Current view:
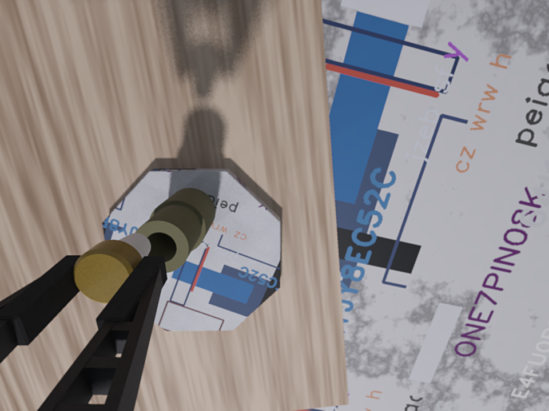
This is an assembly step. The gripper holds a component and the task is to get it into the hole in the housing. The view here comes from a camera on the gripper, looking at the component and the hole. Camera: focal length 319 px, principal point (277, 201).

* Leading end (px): (137, 245)
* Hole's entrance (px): (160, 247)
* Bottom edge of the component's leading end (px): (138, 258)
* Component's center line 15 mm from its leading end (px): (116, 265)
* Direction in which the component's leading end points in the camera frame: [-0.02, -0.25, 0.97]
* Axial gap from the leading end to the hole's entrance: 14.3 mm
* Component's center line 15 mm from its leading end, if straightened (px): (116, 265)
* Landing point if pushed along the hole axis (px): (152, 231)
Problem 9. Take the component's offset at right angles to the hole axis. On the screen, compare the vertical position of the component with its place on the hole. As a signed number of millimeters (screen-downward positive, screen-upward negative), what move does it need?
+6.7 mm
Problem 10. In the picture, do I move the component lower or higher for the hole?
Move it lower in the picture.
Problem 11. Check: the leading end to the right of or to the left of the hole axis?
Left
